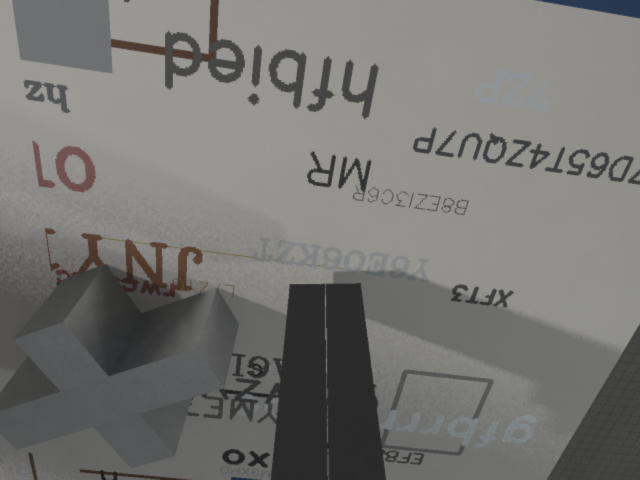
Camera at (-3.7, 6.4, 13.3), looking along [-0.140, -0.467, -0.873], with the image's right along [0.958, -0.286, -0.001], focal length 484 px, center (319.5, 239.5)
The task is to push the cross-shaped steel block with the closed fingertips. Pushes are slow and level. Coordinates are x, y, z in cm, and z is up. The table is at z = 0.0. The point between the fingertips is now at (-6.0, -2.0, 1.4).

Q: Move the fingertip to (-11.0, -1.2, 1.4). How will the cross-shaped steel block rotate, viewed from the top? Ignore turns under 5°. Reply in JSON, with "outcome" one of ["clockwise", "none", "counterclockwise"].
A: {"outcome": "counterclockwise"}

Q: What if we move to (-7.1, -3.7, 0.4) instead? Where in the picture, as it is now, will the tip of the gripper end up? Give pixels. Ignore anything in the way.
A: (309, 329)
